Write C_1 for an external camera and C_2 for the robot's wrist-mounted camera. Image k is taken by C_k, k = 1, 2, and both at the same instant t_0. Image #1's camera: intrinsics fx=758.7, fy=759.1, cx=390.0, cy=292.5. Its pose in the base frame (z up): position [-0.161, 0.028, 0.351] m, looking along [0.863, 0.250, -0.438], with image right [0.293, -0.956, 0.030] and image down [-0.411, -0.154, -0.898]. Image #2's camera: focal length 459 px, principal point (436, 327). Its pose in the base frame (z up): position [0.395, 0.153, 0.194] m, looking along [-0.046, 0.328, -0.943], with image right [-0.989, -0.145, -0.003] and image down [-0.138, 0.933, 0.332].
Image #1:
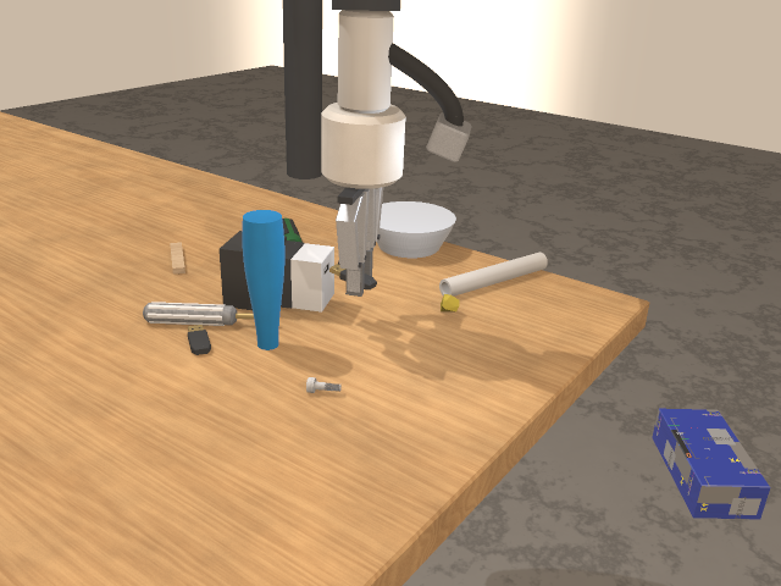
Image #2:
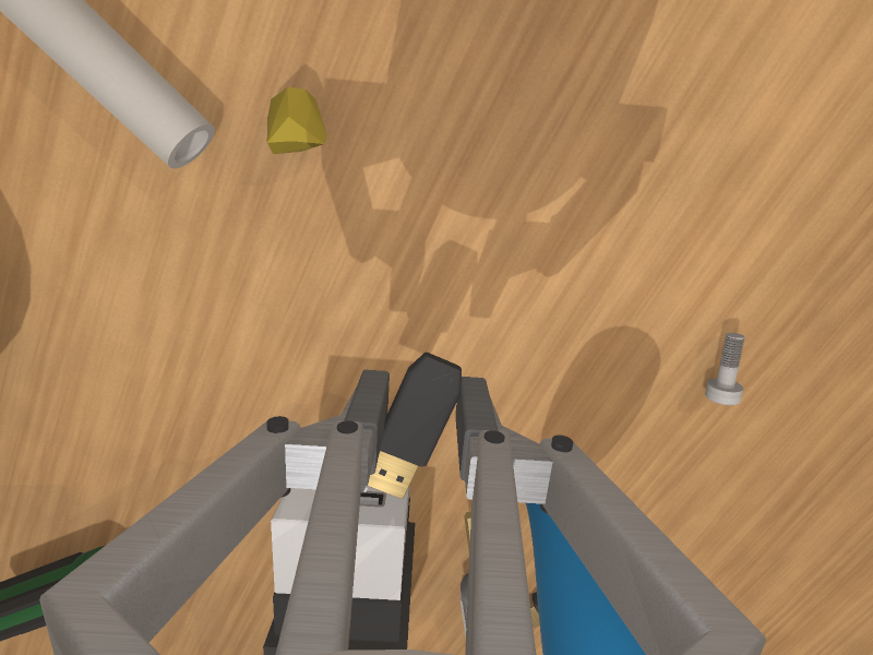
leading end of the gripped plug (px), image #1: (333, 267)
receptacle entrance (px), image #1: (326, 268)
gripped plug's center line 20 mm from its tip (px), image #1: (352, 276)
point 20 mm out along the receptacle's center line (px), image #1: (348, 271)
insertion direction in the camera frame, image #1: [-0.97, -0.13, 0.19]
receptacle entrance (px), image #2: (362, 498)
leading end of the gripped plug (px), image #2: (384, 488)
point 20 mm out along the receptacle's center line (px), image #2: (364, 442)
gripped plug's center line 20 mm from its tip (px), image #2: (411, 429)
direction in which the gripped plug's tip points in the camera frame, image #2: [-0.41, 0.90, 0.17]
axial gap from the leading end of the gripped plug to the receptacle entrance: 8.6 mm
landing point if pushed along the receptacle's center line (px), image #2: (383, 512)
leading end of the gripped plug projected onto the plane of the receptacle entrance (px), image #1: (324, 266)
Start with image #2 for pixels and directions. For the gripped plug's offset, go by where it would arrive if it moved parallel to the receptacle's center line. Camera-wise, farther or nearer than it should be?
Nearer
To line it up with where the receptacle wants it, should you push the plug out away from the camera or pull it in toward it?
Push out
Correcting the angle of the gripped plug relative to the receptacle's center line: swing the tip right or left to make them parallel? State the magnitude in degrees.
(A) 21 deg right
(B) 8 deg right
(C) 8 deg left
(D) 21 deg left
A
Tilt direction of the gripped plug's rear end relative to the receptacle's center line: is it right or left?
right
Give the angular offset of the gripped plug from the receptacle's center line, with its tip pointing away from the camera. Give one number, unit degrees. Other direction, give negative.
-6
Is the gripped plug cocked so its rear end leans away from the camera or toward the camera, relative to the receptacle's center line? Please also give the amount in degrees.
6 deg away
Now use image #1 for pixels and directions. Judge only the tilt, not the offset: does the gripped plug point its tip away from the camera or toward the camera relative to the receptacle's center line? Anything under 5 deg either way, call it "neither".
away
